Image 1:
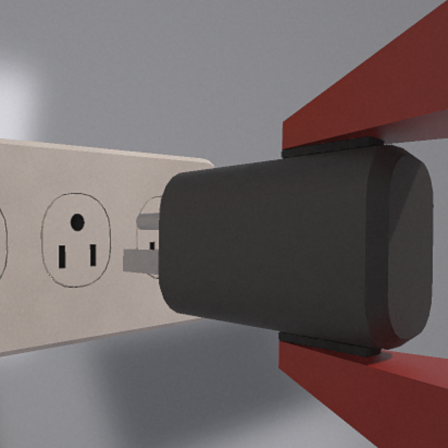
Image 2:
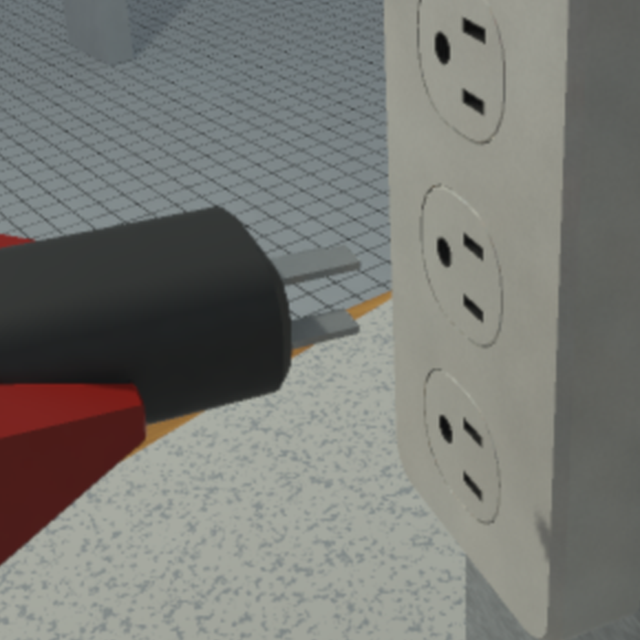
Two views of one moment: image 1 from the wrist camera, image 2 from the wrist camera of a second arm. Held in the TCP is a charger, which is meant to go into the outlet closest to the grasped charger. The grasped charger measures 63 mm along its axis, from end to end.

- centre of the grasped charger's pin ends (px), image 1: (140, 242)
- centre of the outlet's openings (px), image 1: (77, 240)
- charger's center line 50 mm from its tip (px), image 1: (328, 245)
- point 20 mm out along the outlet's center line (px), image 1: (119, 241)
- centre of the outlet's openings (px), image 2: (459, 265)
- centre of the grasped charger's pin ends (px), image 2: (341, 274)
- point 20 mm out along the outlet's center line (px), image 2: (360, 291)
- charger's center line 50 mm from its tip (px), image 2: (56, 338)
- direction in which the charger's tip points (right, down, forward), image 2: [0.92, -0.17, 0.37]
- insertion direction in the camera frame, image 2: [0.91, -0.20, 0.35]
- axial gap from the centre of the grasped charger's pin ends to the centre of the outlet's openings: 23.7 mm
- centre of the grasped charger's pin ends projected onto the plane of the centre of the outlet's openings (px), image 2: (460, 244)
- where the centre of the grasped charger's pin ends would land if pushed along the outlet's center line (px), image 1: (88, 241)
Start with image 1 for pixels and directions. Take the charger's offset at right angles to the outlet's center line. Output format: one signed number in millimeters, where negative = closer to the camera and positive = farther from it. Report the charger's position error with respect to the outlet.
4.6
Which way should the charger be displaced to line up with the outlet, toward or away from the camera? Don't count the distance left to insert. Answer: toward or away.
toward
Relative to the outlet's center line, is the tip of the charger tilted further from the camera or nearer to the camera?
nearer
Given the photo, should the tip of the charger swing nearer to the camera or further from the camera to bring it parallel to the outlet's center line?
further
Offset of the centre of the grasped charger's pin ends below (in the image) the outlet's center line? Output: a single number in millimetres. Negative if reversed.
0.2
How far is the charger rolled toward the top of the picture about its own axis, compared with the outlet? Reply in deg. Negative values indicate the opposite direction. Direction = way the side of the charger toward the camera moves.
2
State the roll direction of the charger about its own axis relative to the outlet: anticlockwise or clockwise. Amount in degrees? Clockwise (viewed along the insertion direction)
clockwise, 2°
